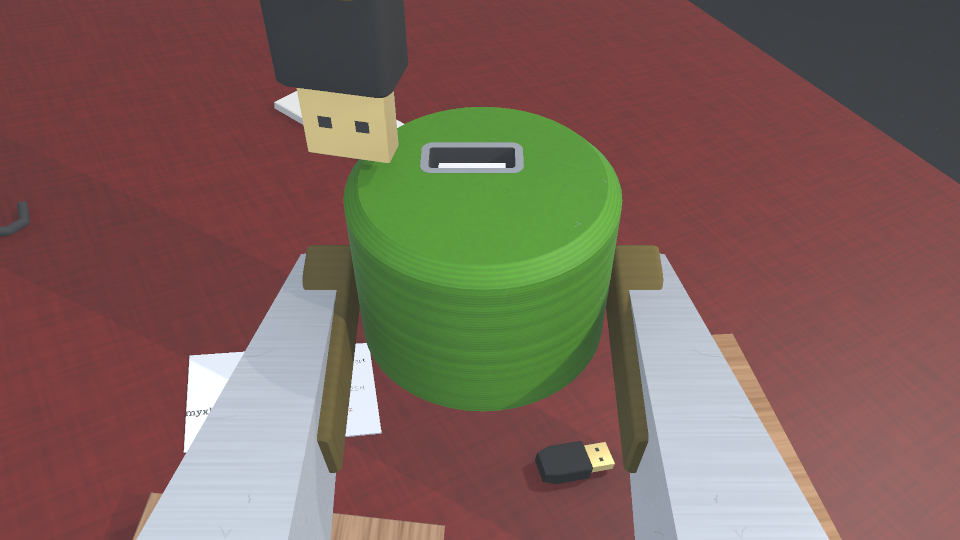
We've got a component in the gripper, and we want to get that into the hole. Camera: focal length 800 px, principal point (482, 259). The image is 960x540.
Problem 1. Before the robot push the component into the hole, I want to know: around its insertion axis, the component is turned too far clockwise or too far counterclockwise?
Too far clockwise
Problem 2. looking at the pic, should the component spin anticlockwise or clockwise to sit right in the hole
anticlockwise
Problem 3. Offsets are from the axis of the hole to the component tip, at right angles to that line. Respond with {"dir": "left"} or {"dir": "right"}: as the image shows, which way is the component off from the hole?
{"dir": "left"}
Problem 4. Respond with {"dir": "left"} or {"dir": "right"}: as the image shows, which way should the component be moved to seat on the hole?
{"dir": "right"}
